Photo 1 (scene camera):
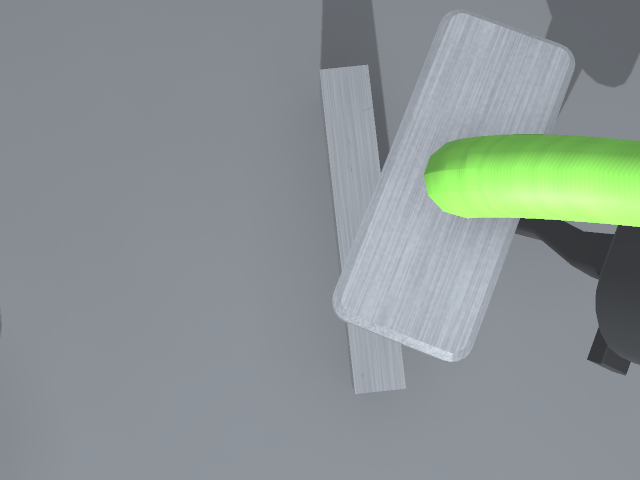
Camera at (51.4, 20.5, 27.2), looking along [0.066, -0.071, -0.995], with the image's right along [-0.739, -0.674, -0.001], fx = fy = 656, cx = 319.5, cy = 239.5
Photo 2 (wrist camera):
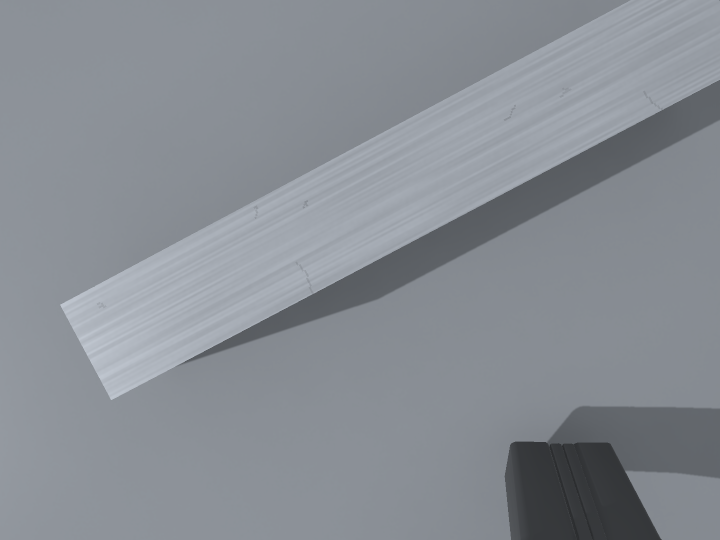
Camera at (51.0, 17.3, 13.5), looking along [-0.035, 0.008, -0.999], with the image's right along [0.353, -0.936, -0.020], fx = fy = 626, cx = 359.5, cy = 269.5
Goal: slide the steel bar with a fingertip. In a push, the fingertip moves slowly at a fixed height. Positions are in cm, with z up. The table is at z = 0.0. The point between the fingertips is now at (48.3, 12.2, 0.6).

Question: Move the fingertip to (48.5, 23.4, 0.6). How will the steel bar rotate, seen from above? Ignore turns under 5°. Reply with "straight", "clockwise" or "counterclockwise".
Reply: clockwise

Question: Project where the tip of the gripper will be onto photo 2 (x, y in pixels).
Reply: (55, 261)

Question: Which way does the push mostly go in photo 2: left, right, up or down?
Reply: left

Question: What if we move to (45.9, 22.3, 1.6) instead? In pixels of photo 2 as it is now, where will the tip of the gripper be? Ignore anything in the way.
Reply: (36, 407)
